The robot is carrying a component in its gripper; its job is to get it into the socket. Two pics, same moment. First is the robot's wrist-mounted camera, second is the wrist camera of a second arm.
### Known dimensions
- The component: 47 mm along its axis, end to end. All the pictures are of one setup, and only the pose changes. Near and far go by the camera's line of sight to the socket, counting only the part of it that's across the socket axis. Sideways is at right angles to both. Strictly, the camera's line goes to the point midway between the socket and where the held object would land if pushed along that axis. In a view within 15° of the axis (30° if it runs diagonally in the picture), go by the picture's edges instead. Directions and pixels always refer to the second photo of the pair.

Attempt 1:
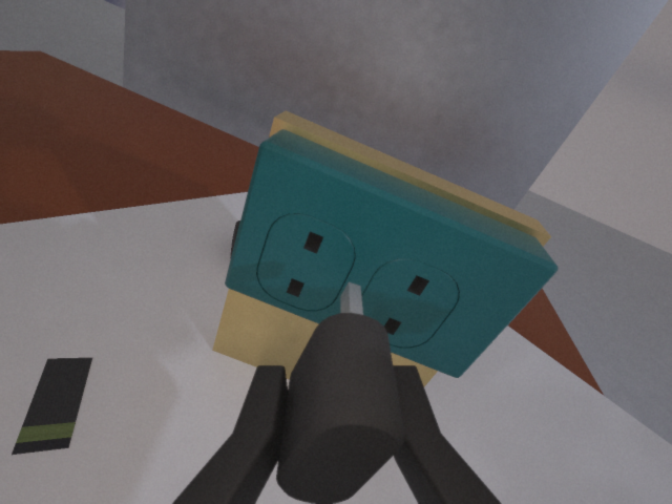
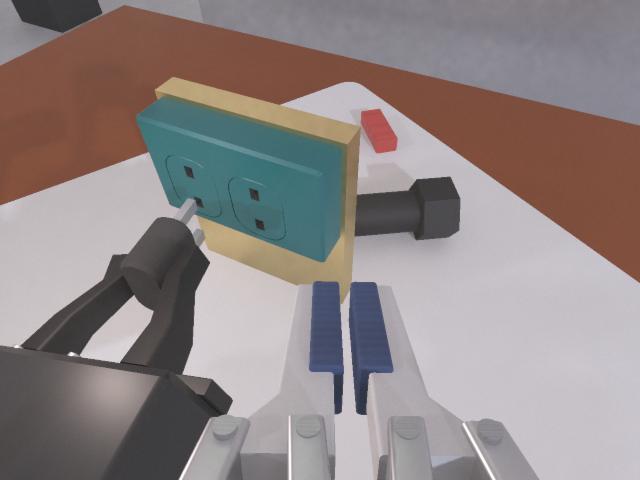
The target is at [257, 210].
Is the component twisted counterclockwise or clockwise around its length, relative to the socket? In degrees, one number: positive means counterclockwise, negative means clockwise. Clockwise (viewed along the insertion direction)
-2.3
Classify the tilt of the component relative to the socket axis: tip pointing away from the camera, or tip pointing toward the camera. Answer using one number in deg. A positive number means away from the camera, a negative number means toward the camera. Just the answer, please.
5.7

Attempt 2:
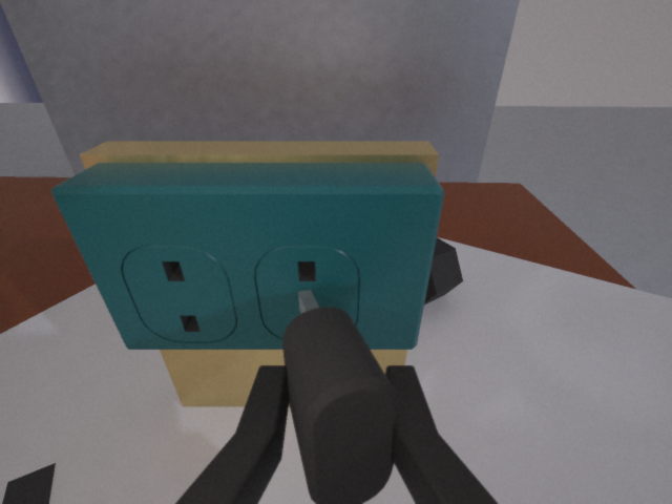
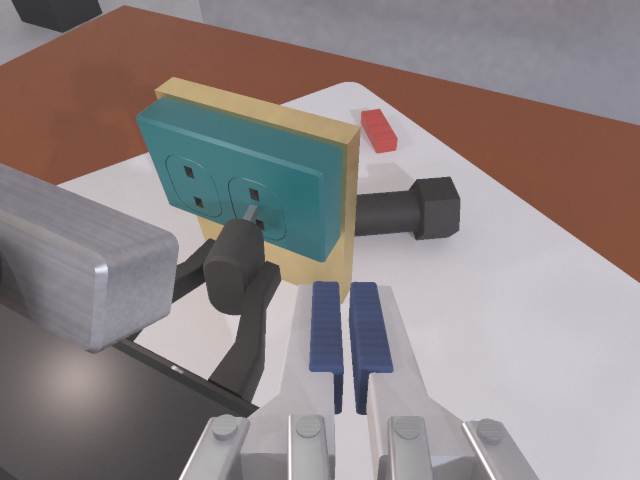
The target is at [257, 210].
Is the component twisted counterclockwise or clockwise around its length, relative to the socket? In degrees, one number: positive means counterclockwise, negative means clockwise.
0.0
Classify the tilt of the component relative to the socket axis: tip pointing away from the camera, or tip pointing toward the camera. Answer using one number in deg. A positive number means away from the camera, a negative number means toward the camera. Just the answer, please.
17.5
